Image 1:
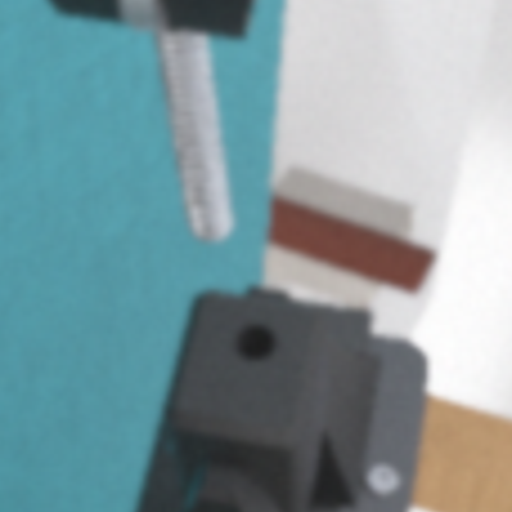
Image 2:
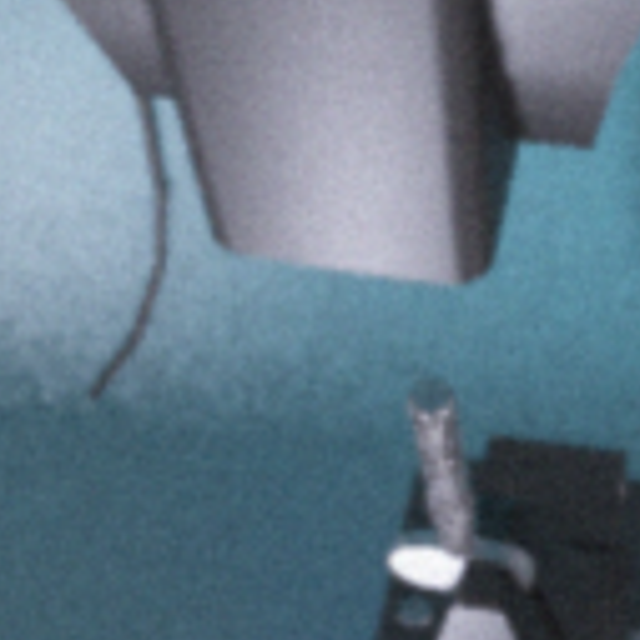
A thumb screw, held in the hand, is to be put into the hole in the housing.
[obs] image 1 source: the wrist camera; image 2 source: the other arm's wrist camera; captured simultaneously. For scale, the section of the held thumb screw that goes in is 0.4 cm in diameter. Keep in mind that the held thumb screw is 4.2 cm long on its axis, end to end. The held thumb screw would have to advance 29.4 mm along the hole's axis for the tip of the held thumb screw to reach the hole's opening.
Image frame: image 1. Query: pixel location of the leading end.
(210, 225)

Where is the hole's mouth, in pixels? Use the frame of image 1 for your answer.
(255, 342)

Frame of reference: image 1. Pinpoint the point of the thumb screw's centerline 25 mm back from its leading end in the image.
(181, 45)

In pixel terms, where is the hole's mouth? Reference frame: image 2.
(337, 189)

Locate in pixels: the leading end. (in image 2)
(431, 395)

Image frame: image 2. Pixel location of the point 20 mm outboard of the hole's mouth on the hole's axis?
(368, 353)

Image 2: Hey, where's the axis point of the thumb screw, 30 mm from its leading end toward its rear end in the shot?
(458, 538)

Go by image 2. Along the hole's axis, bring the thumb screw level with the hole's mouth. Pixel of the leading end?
(400, 168)

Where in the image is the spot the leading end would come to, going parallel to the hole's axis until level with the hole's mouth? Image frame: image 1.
(227, 367)

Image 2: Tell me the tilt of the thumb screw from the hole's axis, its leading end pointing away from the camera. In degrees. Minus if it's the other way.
-1

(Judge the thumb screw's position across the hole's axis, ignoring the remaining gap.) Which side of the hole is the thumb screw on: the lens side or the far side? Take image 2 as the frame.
the far side

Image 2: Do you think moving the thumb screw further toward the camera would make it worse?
No

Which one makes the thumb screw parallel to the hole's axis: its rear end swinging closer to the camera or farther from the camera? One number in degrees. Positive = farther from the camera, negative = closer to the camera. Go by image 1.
0
